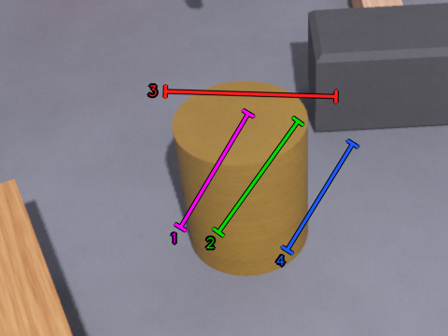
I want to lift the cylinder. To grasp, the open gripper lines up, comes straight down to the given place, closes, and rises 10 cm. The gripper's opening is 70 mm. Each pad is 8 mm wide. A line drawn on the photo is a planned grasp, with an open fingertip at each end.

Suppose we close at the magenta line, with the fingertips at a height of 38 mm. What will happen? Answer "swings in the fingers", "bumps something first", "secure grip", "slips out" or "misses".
secure grip
